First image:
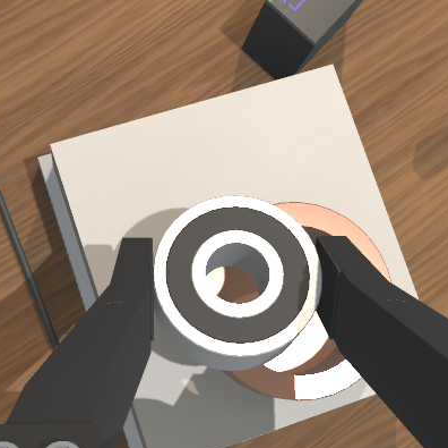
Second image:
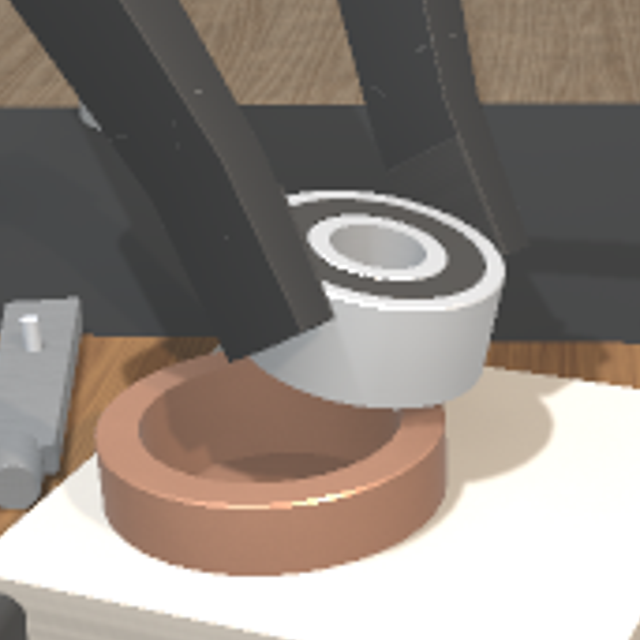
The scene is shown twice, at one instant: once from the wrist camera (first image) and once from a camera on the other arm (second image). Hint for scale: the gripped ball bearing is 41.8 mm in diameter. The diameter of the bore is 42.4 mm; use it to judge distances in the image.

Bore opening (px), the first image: [299, 299]
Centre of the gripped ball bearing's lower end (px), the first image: [229, 293]
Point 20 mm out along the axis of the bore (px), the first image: [323, 291]
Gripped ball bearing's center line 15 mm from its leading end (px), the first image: [236, 276]
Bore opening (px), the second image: [270, 418]
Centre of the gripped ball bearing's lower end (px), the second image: [359, 342]
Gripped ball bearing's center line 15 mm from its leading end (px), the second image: [375, 261]
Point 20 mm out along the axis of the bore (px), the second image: [261, 303]
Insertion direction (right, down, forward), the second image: [0.03, 0.86, 0.50]
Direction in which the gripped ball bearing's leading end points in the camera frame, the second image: [-0.17, 0.82, 0.54]
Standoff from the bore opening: 5.7 mm
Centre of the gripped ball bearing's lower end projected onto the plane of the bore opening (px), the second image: [361, 373]
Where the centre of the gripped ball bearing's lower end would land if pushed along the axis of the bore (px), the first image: [225, 296]
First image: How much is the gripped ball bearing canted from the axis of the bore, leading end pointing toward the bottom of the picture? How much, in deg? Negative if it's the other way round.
12
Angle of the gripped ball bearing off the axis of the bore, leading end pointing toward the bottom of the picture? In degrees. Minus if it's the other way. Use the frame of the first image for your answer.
12
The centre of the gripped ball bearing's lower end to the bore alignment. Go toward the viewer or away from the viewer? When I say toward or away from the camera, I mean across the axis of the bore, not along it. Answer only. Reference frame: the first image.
Away
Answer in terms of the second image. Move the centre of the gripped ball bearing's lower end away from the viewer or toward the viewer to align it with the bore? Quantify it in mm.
Toward, 14.6 mm
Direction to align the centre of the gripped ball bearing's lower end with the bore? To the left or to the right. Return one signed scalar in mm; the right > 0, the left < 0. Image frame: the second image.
-15.3
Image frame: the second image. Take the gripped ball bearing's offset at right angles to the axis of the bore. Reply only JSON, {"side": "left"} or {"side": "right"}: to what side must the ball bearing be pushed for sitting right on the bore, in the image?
{"side": "left"}
